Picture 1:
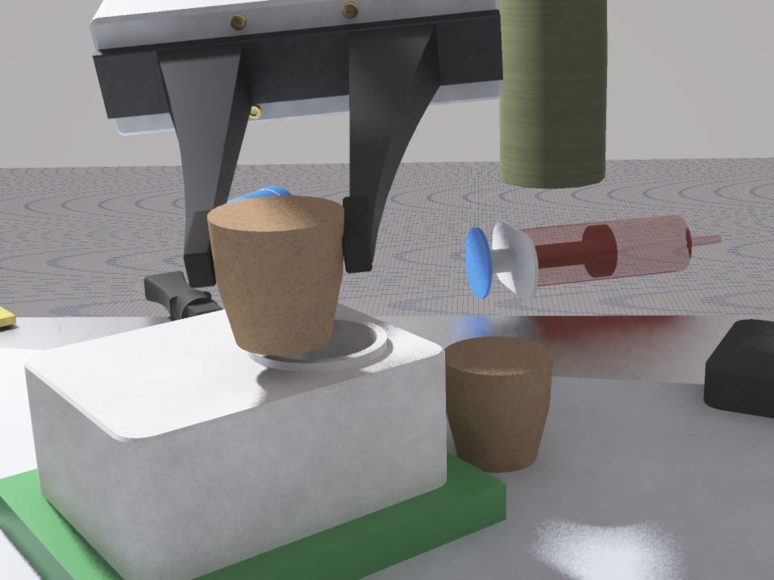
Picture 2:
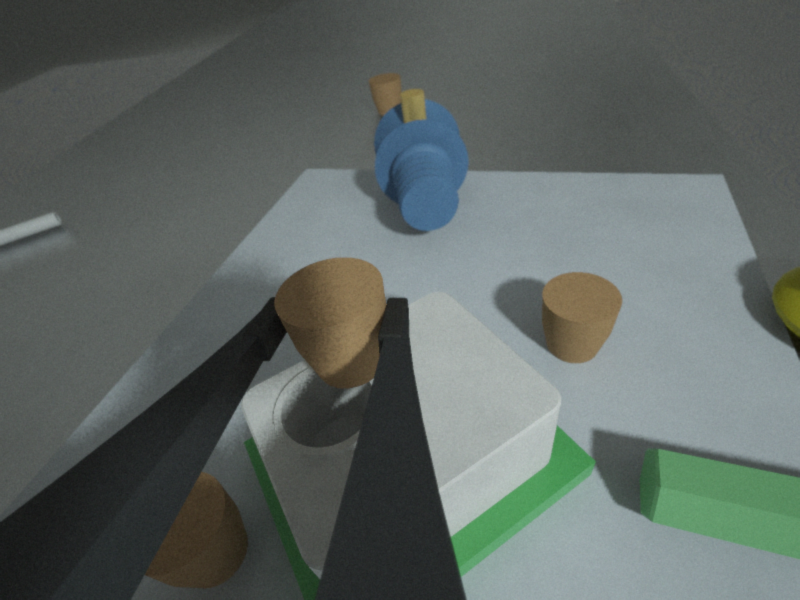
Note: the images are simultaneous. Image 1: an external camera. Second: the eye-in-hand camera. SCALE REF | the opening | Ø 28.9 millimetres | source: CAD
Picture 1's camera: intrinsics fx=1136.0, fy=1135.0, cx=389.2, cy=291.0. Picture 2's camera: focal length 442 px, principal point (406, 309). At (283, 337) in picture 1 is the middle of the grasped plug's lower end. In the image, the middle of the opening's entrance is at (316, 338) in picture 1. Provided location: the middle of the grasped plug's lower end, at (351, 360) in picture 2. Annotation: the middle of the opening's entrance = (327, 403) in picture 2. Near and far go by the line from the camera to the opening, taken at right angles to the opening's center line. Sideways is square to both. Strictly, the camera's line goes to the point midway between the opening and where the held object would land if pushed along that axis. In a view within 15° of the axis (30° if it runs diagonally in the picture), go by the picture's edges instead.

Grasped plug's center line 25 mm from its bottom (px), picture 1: (277, 231)
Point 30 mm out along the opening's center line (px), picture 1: (310, 215)
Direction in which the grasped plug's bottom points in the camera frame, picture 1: [0.03, 0.94, 0.33]
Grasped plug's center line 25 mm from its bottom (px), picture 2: (332, 301)
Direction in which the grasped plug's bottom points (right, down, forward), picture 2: [0.13, 0.74, 0.66]
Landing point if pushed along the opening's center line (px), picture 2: (354, 370)
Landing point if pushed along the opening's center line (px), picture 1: (284, 357)

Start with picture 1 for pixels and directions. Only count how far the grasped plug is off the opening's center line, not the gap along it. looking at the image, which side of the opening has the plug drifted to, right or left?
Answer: left

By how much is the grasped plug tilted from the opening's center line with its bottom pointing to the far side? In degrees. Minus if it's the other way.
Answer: 2

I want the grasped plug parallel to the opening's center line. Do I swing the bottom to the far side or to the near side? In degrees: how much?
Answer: Near side, 2°

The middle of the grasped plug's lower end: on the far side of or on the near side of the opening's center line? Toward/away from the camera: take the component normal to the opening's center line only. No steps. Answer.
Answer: Near side

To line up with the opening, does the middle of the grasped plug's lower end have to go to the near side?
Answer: No

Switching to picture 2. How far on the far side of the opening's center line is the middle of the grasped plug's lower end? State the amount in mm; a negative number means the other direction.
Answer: 8.2
